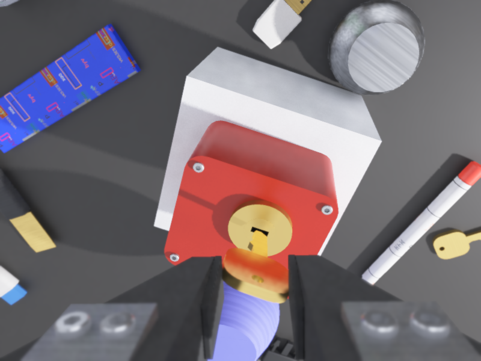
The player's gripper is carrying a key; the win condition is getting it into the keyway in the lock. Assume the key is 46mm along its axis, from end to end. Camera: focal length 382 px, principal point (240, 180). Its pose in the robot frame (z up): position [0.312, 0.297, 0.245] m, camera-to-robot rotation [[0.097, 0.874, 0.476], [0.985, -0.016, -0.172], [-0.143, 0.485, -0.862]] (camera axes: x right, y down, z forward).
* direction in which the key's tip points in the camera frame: [0.06, -0.23, 0.97]
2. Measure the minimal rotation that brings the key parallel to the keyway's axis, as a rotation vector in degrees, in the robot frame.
[6, 15, 0]
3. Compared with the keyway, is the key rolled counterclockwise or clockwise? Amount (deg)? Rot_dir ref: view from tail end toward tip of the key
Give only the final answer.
clockwise, 2 degrees
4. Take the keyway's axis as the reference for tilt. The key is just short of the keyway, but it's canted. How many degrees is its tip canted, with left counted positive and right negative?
+3°
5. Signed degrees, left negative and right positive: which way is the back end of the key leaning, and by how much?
+3°
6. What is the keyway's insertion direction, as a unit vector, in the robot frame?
[0.00, 0.00, -1.00]
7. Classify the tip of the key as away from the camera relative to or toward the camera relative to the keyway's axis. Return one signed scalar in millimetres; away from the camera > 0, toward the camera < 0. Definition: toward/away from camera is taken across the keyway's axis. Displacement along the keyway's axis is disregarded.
-1.1
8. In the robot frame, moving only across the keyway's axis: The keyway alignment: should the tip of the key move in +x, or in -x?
+x
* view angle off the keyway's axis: 37 degrees
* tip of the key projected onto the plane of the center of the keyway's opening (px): (258, 229)
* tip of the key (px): (257, 233)
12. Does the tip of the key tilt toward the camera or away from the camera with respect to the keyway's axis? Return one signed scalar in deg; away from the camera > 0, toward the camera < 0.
16
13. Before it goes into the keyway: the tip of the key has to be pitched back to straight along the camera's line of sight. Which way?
Toward the lens
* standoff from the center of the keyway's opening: 3.3 mm
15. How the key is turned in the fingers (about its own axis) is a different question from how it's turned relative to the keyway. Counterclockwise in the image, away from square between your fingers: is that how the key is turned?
No
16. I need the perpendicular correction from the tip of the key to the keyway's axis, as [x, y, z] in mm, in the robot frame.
[1.2, 0.4, 0.0]
